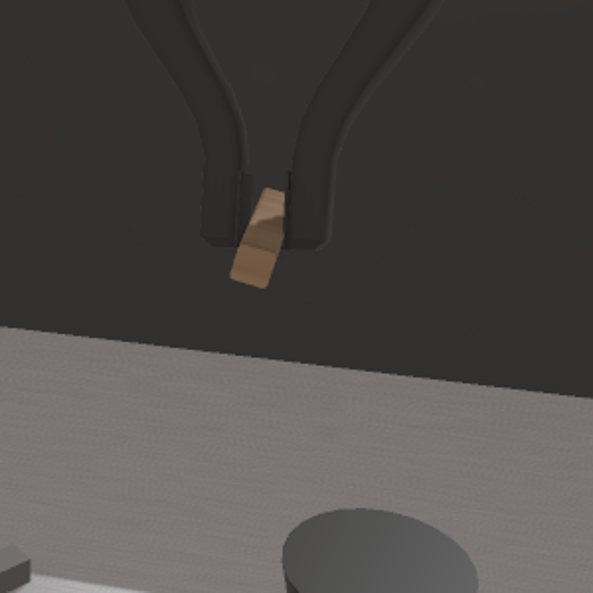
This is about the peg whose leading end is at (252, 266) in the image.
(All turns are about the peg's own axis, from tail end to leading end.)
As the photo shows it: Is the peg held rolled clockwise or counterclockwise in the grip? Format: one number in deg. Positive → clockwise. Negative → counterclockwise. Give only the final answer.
17.0
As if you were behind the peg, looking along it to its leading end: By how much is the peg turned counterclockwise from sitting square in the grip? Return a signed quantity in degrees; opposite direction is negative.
17.0
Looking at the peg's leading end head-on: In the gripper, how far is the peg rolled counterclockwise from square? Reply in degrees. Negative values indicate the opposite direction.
-17.0
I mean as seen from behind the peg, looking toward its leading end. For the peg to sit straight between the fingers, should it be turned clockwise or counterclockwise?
clockwise
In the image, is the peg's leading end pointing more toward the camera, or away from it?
toward
